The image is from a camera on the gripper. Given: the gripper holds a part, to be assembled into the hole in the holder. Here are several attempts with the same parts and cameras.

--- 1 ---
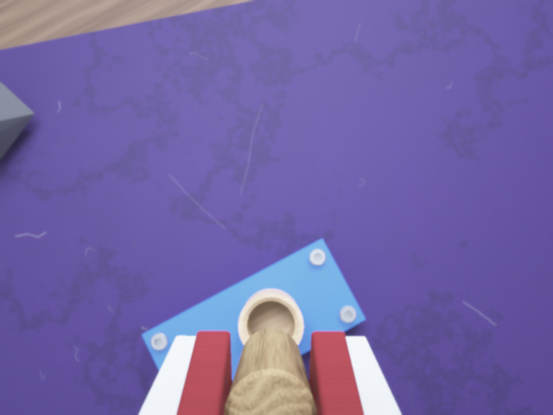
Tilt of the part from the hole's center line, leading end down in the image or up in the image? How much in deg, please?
0°
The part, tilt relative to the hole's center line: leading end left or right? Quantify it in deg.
0°
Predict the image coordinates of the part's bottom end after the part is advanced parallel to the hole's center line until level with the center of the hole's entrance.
[271, 326]
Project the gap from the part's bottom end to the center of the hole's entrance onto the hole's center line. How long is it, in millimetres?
Can't tell exactly when looking along the axis: roughly 41 to 58 mm. A side view would help.

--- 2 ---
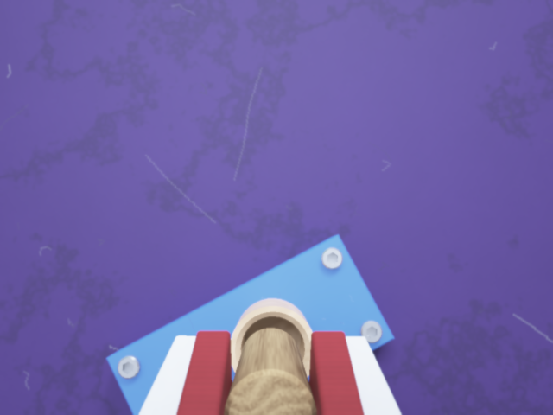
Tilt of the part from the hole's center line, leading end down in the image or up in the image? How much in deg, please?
0°
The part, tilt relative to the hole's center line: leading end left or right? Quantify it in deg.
0°
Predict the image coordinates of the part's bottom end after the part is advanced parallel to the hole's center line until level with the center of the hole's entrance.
[270, 349]
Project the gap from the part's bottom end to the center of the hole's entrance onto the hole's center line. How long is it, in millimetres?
Can't tell exactly when looking along the axis: roughly 4 to 17 mm. A side view would help.

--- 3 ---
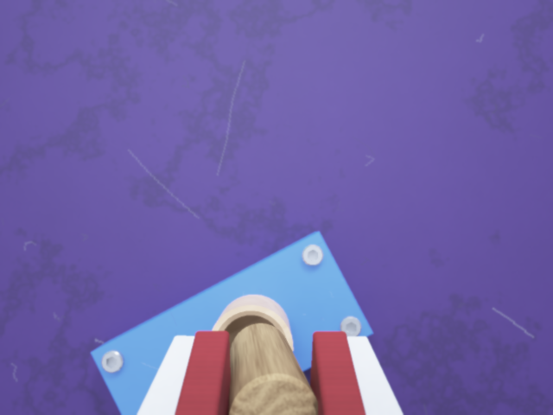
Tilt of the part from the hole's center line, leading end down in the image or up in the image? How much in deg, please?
0°
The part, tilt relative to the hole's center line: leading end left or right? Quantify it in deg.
left, 5°
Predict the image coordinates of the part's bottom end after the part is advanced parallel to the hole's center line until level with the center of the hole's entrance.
[261, 340]
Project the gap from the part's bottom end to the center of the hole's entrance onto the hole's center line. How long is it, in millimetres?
Can't tell exactly when looking along the axis: roughly 6 to 20 mm. A side view would help.

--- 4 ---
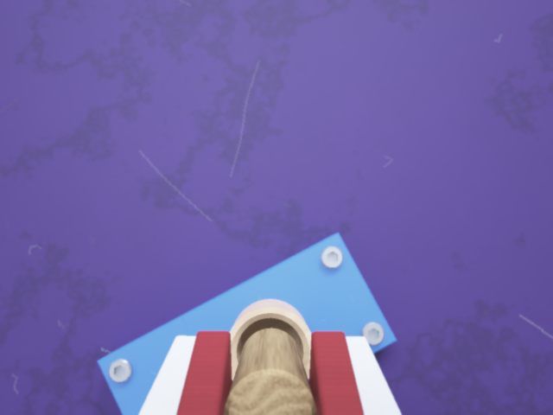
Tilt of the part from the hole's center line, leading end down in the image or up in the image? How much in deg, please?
0°
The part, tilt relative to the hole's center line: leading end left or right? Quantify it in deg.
0°
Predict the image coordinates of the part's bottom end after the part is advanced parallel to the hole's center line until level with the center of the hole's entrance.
[270, 354]
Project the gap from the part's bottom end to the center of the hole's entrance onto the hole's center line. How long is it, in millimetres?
Can't tell exactly when looking along the axis: roughly 0 to 11 mm. A side view would help.

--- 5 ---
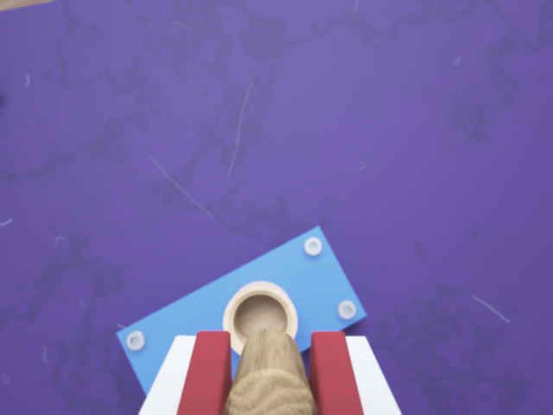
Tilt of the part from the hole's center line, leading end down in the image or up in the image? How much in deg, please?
0°
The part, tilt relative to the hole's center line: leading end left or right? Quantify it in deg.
right, 1°
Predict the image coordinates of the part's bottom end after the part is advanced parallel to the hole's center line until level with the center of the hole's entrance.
[269, 335]
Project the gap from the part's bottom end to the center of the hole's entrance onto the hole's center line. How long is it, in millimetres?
Can't tell exactly when looking along the axis: roughly 23 to 38 mm. A side view would help.

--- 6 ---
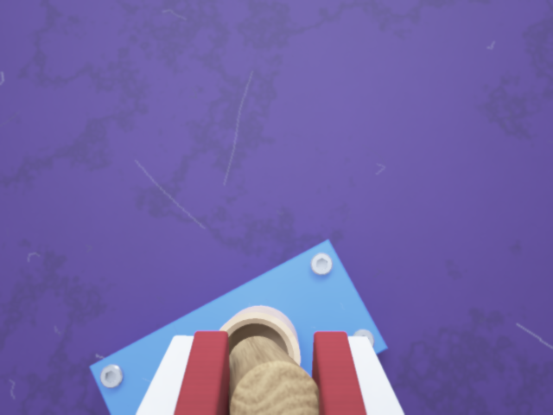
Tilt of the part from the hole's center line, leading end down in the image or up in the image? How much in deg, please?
down, 3°
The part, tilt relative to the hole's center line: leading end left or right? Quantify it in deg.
left, 8°
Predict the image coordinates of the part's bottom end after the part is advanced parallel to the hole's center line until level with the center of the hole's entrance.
[258, 362]
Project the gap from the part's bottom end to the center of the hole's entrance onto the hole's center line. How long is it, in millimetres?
Can't tell exactly when looking along the axis: roughly 0 to 12 mm. A side view would help.

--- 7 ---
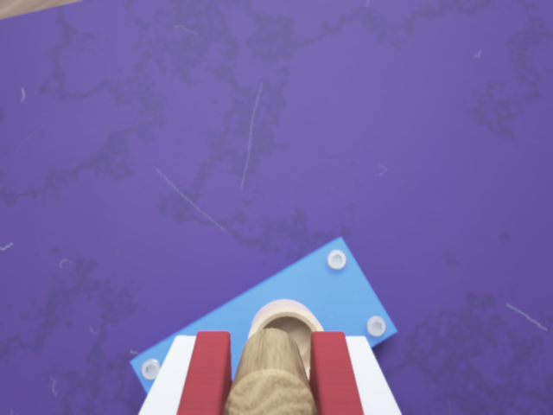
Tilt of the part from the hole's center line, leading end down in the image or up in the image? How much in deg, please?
0°
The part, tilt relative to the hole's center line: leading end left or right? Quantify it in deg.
0°
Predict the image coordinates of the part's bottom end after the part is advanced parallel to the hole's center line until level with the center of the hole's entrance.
[270, 342]
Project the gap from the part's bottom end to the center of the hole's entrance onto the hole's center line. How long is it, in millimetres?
Can't tell exactly when looking along the axis: roughly 13 to 28 mm. A side view would help.

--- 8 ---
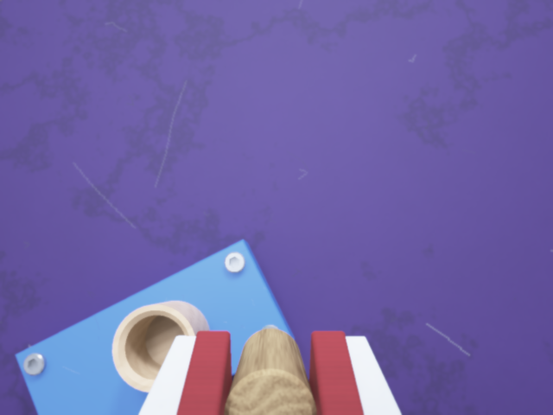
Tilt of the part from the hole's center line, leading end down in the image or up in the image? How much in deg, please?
up, 3°
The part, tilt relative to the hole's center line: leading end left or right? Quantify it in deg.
left, 3°
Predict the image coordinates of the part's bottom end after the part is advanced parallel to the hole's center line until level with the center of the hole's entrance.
[273, 350]
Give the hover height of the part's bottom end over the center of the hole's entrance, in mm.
11 mm
